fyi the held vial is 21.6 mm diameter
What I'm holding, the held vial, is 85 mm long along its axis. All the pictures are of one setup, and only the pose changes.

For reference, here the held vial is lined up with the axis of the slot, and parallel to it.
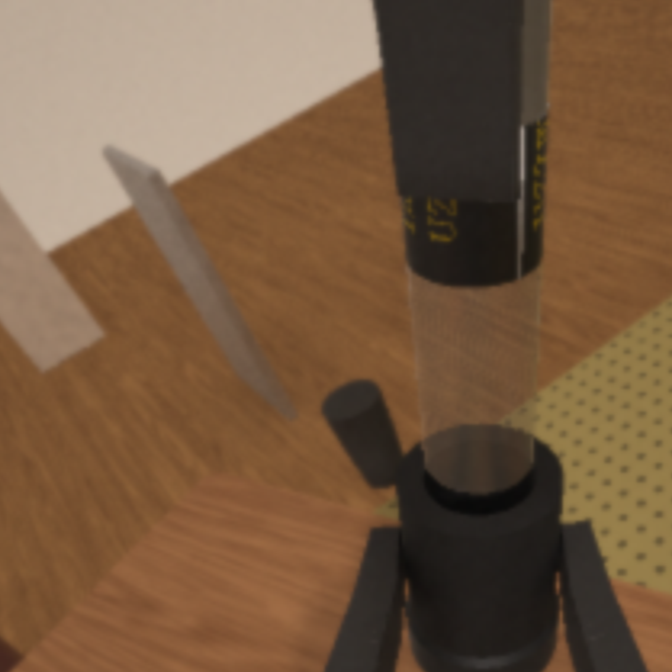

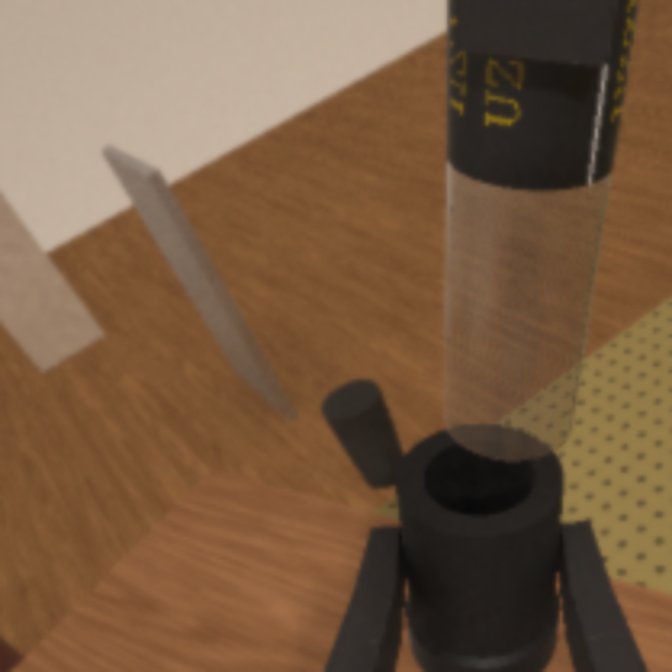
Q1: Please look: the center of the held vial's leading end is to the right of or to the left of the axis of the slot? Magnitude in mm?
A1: Right, 5 mm

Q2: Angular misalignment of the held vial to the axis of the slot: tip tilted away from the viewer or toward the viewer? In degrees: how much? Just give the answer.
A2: Toward, 1.2 degrees

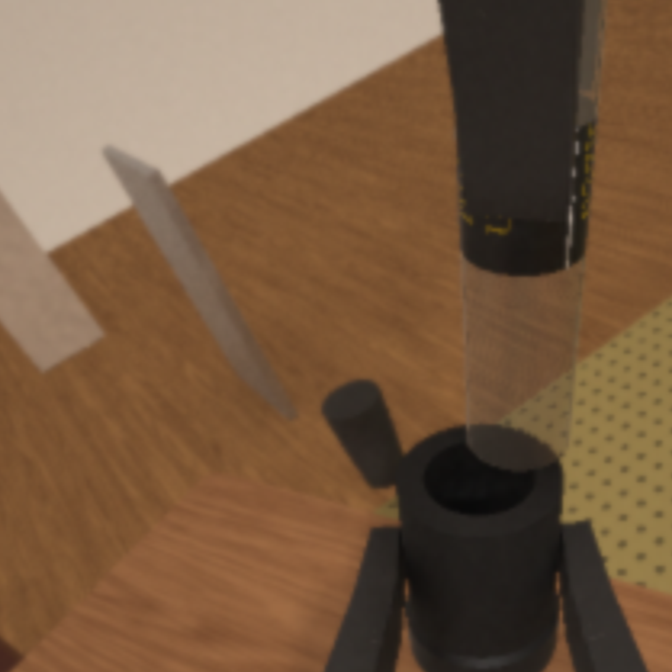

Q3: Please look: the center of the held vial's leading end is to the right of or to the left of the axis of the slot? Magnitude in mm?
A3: Right, 8 mm

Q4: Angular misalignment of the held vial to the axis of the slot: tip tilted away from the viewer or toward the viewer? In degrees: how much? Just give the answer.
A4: 0.0 degrees

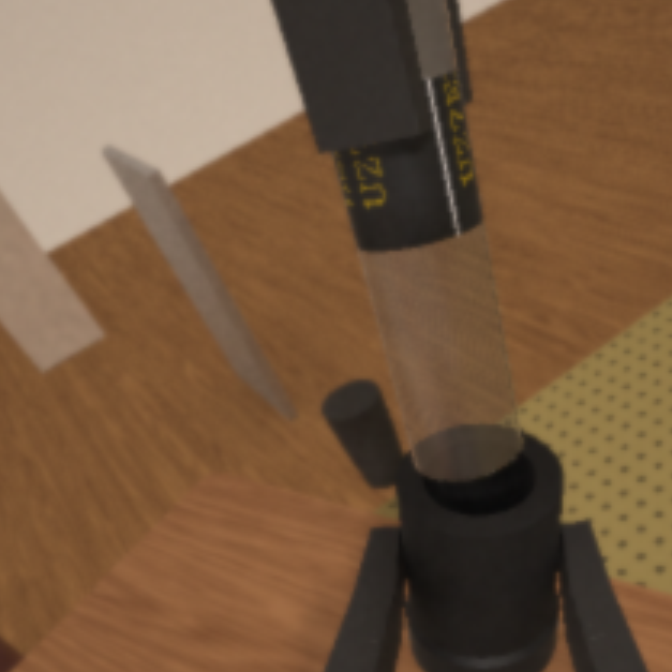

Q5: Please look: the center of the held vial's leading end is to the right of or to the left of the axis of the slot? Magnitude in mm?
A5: Left, 2 mm

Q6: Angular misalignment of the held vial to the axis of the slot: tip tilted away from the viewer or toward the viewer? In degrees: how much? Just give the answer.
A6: Toward, 12.7 degrees

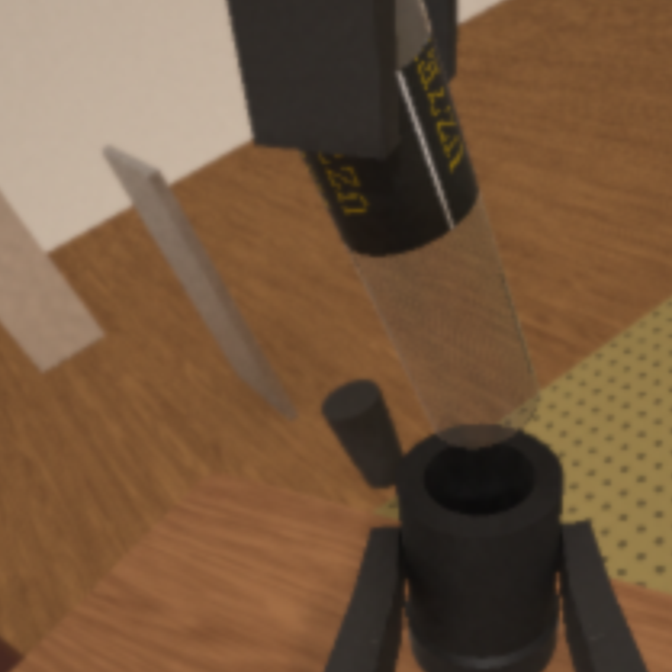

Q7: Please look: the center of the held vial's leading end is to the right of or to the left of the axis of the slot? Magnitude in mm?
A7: Right, 1 mm

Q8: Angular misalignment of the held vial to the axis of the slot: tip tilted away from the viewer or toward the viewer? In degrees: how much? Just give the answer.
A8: Away, 8.4 degrees

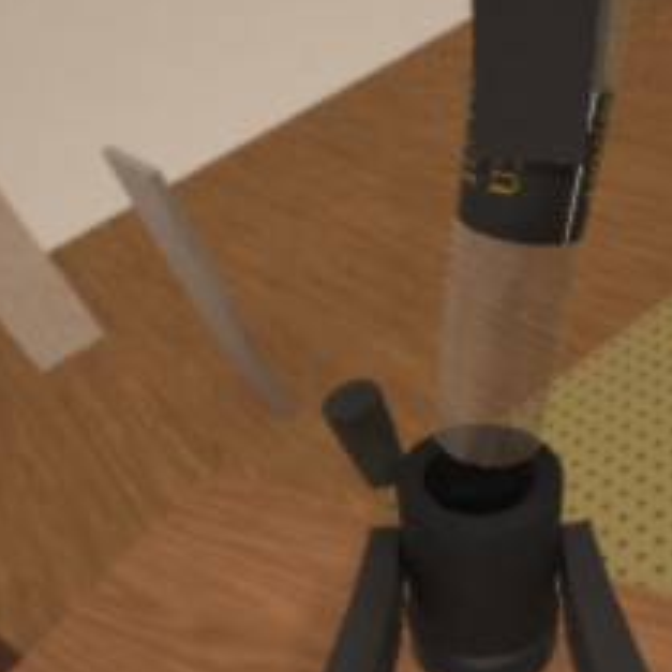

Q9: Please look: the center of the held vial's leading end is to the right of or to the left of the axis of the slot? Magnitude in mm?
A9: Right, 1 mm

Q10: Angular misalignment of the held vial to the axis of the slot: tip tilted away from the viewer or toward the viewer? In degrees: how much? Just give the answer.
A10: Toward, 7.5 degrees

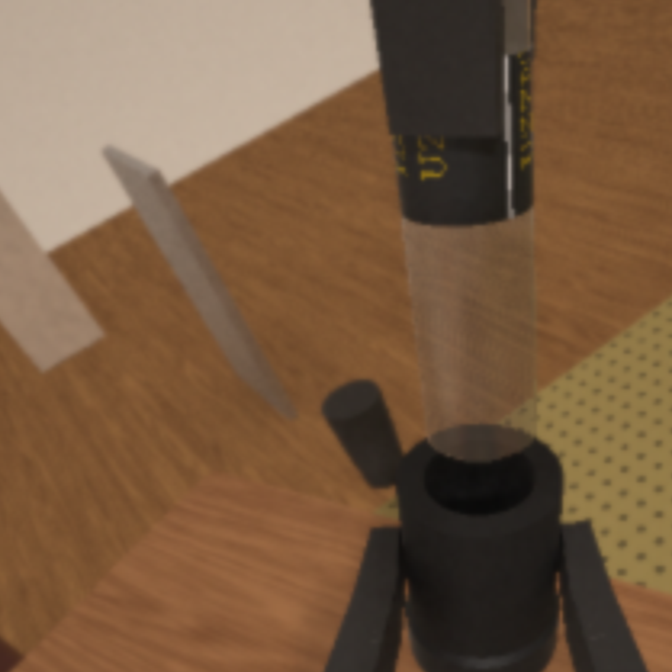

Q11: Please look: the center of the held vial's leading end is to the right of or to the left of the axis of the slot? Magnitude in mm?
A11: Right, 1 mm

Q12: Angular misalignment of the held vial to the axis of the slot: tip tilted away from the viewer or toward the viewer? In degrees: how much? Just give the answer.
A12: Toward, 8.5 degrees

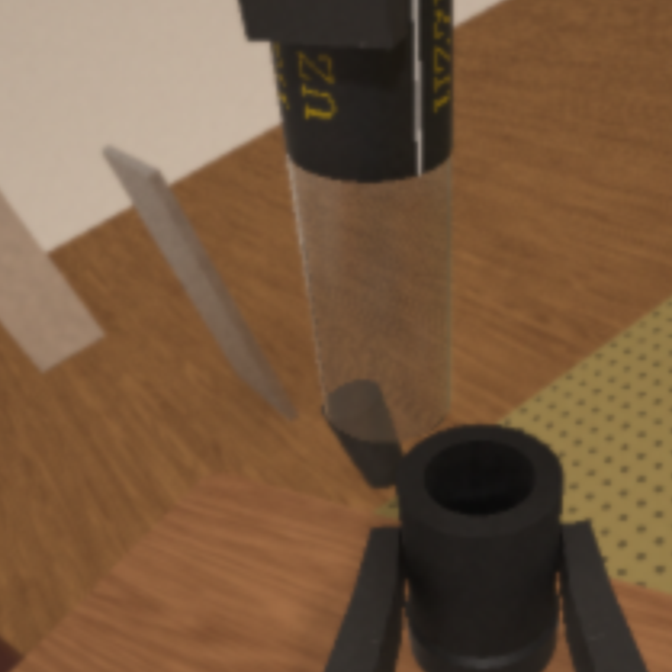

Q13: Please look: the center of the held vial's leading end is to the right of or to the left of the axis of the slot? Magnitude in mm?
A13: Left, 16 mm

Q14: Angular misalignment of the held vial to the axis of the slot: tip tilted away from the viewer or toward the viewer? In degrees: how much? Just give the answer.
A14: Away, 2.2 degrees
